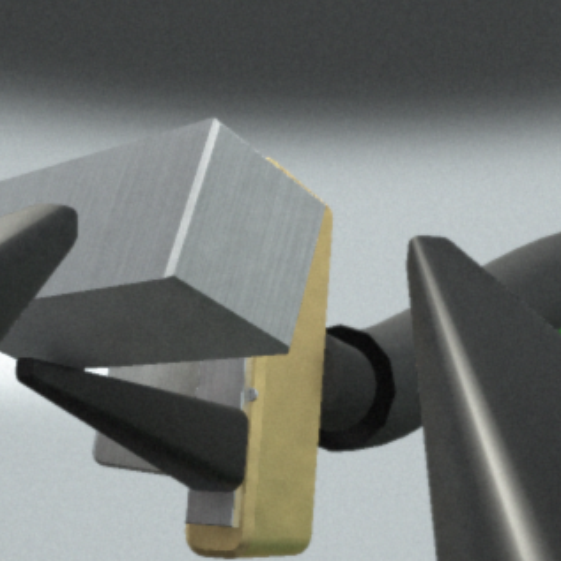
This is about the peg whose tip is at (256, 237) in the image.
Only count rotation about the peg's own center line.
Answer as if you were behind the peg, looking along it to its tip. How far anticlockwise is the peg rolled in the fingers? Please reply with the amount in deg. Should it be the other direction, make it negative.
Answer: 14
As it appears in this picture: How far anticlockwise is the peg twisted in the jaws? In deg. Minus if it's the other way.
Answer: -14
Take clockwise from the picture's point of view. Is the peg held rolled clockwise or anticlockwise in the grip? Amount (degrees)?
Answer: Clockwise, 14 deg
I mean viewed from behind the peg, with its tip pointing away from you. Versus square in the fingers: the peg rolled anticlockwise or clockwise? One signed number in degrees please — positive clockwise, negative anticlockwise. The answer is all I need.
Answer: -14
